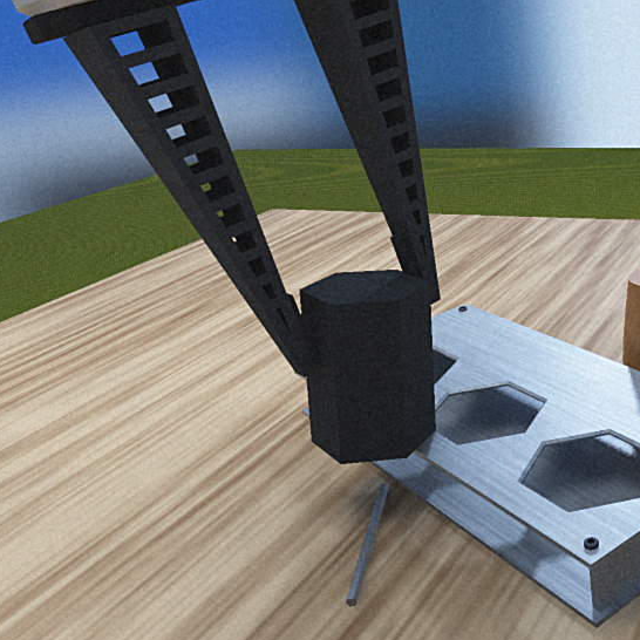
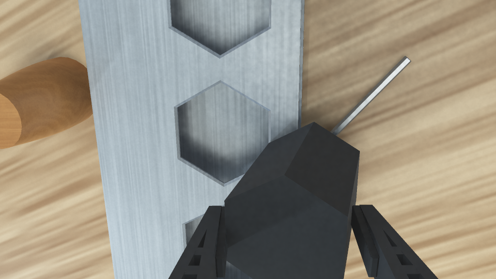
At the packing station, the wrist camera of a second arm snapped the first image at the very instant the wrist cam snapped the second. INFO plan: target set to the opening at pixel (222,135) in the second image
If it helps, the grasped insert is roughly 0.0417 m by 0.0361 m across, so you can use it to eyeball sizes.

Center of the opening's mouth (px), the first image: (484, 410)
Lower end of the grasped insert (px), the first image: (374, 435)
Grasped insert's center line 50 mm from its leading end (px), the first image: (366, 296)
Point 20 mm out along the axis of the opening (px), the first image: (477, 360)
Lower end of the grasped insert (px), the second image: (312, 171)
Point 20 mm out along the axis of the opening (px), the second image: (209, 152)
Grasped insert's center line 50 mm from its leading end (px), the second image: (285, 233)
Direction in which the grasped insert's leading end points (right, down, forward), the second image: [0.30, -0.31, 0.90]
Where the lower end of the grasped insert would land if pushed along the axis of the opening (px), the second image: (312, 168)
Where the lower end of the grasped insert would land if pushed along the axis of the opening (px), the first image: (375, 441)

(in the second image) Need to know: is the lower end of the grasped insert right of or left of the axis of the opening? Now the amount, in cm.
Right, 3.9 cm

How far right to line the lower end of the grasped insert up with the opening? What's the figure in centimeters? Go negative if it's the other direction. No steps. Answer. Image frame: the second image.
-3.9

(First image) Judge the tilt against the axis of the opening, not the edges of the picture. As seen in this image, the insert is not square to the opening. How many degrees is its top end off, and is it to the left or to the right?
5.8 degrees, to the right

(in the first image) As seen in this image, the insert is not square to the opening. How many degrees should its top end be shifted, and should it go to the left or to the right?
5.8 degrees, to the left

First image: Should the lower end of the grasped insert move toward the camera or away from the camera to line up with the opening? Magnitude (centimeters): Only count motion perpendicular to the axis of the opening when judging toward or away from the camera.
Away, 0.7 cm

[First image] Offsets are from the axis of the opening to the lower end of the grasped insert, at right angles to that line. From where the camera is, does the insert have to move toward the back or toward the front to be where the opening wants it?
back
